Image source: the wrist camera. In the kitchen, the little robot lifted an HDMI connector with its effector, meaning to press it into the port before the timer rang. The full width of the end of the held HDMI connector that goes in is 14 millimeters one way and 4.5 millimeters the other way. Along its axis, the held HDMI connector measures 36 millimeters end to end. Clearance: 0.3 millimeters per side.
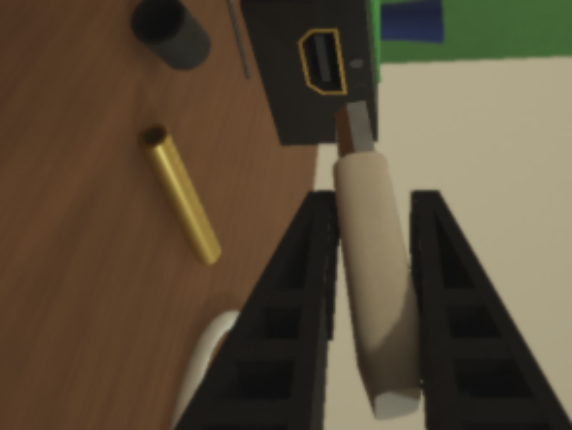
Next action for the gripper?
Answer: Tilt the HDMI connector's tail end 10° to the left, pivoting on its leading end. Turn it 3° anticlockwise, as seen from its tail end. Shift the HDMI connector 4.8 mm to the left and 2.2 mm nearer to the camera. Then guide it straight in.
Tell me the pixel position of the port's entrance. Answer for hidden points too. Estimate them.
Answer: (322, 63)
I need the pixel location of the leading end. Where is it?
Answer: (350, 129)
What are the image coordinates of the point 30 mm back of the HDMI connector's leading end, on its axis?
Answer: (387, 348)
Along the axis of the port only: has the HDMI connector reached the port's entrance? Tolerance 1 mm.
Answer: no
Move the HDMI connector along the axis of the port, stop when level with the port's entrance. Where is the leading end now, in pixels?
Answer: (352, 73)
